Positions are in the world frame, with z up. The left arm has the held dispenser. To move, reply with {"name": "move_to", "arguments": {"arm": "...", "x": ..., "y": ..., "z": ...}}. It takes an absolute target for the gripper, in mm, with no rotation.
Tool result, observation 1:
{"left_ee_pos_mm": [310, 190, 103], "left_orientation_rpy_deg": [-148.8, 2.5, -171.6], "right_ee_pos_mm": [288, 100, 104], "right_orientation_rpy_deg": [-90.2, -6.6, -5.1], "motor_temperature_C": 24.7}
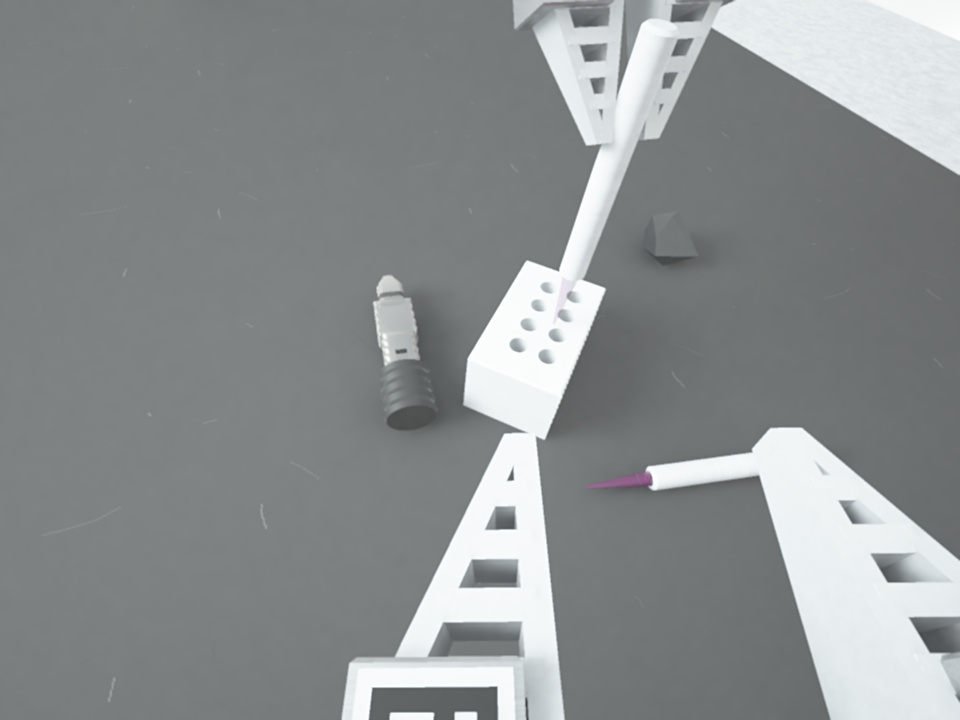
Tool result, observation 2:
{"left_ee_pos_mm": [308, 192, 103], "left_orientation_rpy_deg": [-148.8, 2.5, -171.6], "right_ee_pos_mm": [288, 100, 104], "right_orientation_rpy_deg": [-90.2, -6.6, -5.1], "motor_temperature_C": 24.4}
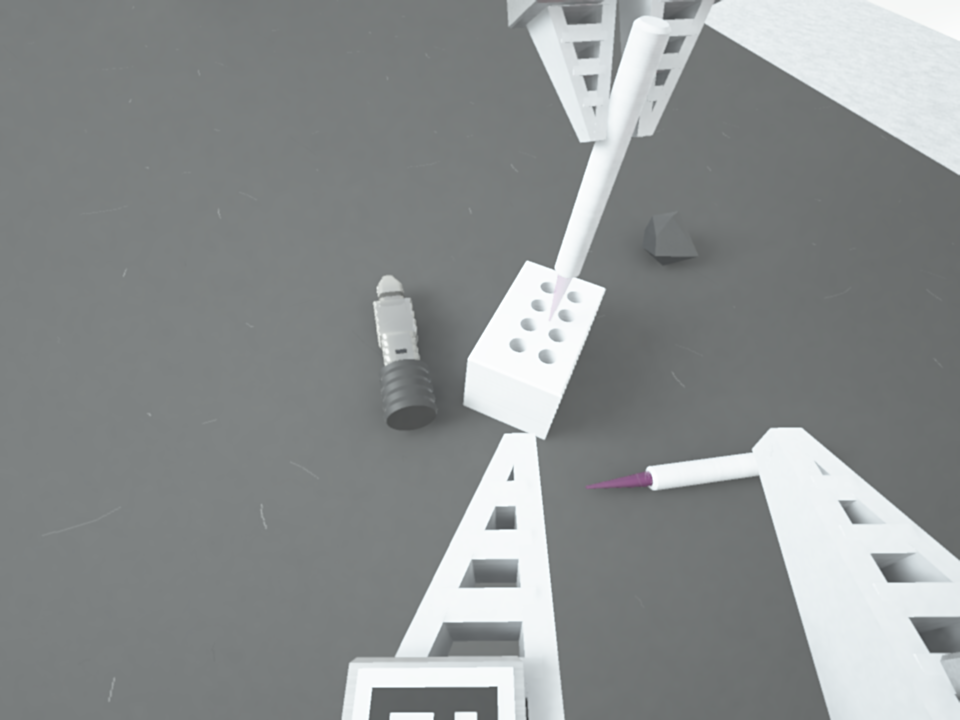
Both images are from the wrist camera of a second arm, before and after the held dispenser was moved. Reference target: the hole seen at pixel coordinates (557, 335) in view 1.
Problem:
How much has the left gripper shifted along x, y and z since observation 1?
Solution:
[-2, 2, 0]
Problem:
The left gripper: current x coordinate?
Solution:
308 mm
